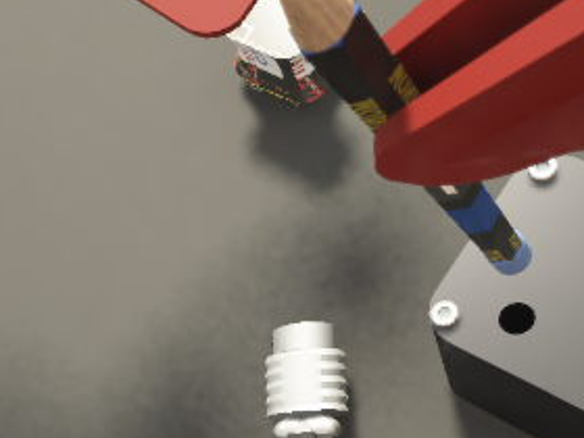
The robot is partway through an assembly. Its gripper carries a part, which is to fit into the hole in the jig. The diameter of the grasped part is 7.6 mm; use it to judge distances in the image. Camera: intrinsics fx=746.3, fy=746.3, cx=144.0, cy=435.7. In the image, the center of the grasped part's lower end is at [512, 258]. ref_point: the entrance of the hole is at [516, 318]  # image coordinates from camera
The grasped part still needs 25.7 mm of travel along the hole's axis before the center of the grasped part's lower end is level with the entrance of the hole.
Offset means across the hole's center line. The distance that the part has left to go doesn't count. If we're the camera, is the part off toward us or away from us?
away from us

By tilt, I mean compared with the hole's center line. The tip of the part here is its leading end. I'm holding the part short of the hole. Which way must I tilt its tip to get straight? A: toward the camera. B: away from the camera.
A
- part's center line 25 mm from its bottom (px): [488, 228]
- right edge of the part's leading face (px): [527, 257]
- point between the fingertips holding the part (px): [405, 134]
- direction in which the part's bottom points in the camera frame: [0.58, 0.03, 0.81]
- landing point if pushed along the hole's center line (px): [512, 298]
